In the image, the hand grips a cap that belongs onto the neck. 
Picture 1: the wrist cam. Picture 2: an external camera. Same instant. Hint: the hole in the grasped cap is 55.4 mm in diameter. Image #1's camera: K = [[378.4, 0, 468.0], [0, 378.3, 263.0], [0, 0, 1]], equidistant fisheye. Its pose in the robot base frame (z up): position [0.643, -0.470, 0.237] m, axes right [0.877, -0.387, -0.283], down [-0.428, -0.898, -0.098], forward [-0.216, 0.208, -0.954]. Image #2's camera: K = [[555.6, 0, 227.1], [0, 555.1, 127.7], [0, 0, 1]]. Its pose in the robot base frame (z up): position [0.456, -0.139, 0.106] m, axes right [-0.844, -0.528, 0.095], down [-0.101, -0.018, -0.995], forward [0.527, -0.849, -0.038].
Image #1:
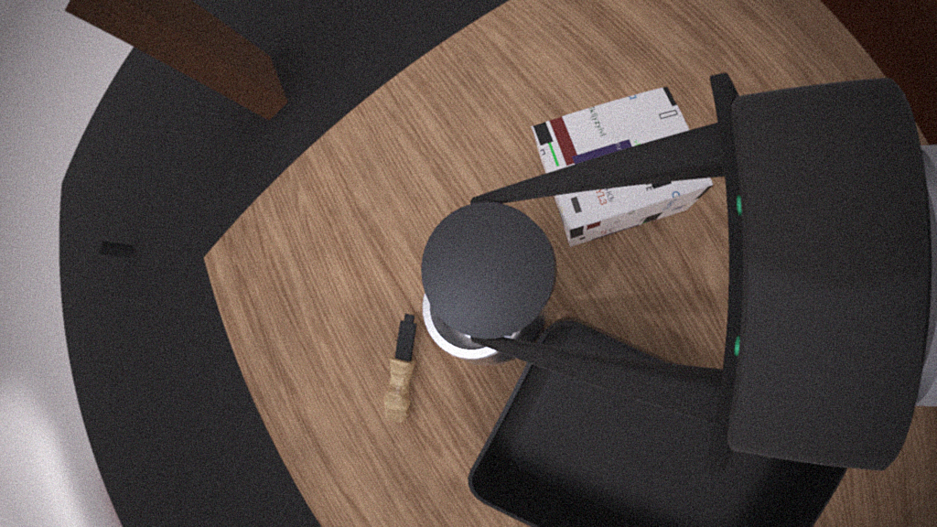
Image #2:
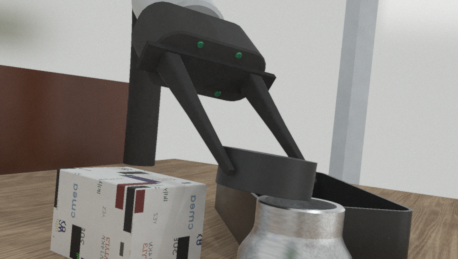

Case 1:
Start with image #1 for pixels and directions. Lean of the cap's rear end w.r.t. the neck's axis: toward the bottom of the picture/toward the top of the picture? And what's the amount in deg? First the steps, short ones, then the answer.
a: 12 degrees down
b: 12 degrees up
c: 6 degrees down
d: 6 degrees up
Leading end at (496, 269)
20 mm back along its center line: (486, 270)
If it were straight, that would be at (486, 265)
The difference has a component of 4.5 px toward the bottom of the picture
At about 2.28 px/mm, that's 4.5 / 2.28 = 2.0 mm
Its rear end leans asin(2.0 / 20) = 6° that way, so its leading end points toward the top of the picture
Answer: c
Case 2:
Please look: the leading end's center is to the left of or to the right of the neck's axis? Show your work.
Leading end at (496, 269), neck at (469, 307)
Gap along the axis ≈ 4.7 mm
Pushed straight on, it lands at (498, 270)
Its miss has a component of 28.4 px right
Scale that way ≈ 1.93 px/mm
Offset = 28.4 / 1.93 = 14.7 mm
Answer: Right
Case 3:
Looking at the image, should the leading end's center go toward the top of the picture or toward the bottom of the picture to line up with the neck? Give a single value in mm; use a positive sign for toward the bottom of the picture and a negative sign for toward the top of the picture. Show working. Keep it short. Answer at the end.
Leading end at (496, 269), neck at (469, 307)
Gap along the axis ≈ 4.7 mm
Pushed straight on, it lands at (498, 270)
Its miss has a component of 36.7 px toward the top of the picture
Scale that way ≈ 1.99 px/mm
Offset = 36.7 / 1.99 = 18.4 mm
Answer: 18.4
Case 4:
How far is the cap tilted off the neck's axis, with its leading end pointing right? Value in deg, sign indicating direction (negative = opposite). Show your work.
Leading end at (496, 269)
20 mm back along its center line: (486, 270)
If it were straight, that would be at (486, 265)
The difference has a component of 0.1 px left
At about 2.23 px/mm, that's 0.1 / 2.23 = 0.0 mm
Its rear end leans asin(0.0 / 20) = 0° that way
Answer: 0
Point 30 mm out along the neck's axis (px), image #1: (450, 308)
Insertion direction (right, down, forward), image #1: [0.28, 0.10, 0.95]
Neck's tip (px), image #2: (300, 202)
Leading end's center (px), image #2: (262, 190)
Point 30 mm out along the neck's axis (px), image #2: (305, 153)
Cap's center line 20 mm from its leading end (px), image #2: (268, 158)
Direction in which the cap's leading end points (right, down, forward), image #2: [-0.18, 0.98, -0.02]
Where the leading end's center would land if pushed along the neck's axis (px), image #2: (262, 198)
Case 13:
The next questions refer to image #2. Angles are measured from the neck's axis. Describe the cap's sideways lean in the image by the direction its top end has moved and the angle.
Right, 4°
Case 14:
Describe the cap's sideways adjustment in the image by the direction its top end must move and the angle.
Left, 4°
